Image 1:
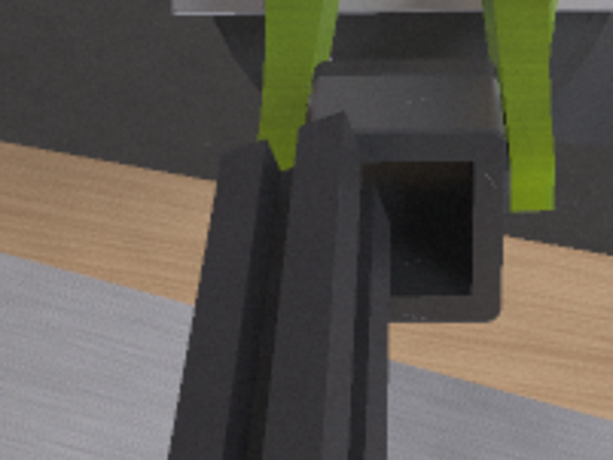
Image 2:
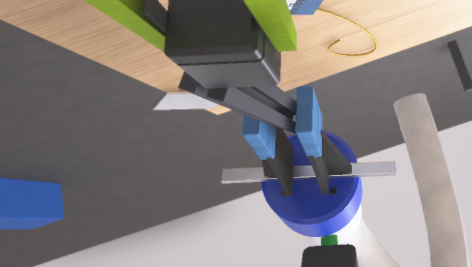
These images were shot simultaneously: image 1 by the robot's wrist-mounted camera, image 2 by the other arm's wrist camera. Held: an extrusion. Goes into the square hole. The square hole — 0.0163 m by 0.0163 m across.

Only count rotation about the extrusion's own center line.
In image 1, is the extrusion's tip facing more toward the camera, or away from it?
Away
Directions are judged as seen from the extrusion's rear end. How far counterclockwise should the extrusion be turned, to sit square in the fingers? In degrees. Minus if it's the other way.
-20
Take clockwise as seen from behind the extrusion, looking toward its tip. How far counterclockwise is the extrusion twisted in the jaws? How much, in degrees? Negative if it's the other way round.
20
